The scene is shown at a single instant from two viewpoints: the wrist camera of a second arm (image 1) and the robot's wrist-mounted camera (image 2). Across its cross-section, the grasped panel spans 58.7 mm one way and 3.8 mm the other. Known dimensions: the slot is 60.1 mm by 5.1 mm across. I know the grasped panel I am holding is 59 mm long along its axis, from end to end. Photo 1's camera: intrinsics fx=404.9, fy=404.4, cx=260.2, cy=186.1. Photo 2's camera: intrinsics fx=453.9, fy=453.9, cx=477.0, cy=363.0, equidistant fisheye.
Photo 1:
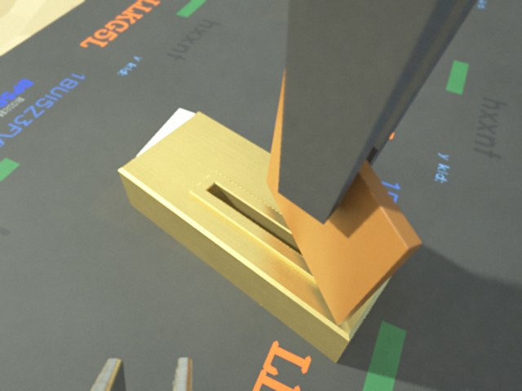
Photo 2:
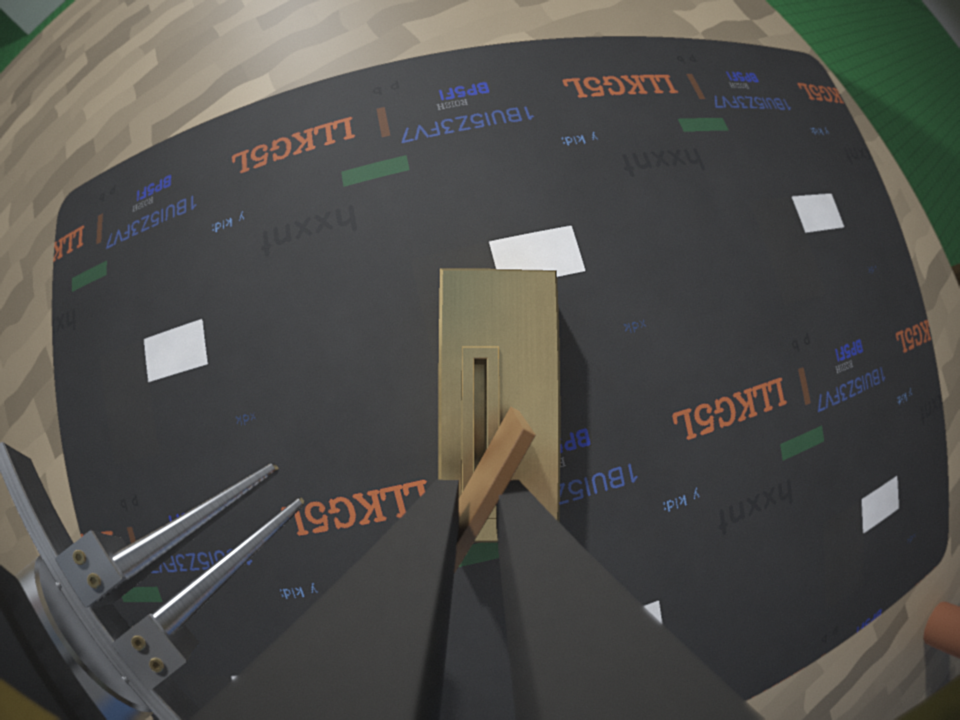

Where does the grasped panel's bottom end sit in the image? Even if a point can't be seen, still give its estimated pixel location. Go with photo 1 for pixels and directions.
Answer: (302, 245)

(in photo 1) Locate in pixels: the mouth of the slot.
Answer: (269, 225)

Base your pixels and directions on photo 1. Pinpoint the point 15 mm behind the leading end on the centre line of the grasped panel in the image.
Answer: (310, 226)

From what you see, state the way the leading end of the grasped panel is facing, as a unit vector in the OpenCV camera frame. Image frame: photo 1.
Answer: [-0.08, 0.54, 0.84]

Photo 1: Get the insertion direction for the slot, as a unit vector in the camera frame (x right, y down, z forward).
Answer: [-0.03, 0.62, 0.78]

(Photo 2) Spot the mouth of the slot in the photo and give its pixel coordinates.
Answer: (480, 433)

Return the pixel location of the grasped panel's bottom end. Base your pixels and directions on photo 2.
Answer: (478, 473)

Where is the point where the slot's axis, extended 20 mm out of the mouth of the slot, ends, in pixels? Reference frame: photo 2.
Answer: (482, 436)

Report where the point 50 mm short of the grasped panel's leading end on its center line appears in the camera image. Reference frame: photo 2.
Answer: (475, 515)

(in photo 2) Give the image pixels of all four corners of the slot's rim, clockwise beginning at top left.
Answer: (474, 358), (486, 358), (486, 507), (474, 507)

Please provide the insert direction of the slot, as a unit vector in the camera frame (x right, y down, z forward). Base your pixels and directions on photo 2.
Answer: [-0.02, 0.10, 0.99]

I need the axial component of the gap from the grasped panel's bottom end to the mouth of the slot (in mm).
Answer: 3 mm

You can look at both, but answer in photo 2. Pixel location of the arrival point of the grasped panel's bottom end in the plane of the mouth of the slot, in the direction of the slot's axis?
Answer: (478, 472)

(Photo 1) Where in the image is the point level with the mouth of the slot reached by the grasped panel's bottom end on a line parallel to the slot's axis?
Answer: (301, 250)

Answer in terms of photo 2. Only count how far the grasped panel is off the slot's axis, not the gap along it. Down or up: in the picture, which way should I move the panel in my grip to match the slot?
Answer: up

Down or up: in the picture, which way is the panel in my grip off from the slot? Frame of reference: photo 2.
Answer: down

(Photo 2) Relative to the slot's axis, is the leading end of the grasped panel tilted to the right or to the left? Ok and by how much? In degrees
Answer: Right, 2.4 degrees

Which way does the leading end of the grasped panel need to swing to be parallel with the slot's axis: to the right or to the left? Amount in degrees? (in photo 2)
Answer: Left, 2.4 degrees

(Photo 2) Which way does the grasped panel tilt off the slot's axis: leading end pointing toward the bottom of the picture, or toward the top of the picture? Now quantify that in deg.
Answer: Up, 5.7 degrees

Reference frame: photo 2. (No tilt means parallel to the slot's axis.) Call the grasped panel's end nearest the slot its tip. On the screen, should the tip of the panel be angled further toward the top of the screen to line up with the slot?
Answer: No

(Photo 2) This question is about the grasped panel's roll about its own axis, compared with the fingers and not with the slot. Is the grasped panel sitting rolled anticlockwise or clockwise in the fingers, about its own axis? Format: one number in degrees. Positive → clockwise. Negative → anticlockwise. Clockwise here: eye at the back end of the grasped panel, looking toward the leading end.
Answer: 28.5

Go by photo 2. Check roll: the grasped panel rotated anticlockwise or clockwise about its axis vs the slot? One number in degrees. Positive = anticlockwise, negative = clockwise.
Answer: -28.5
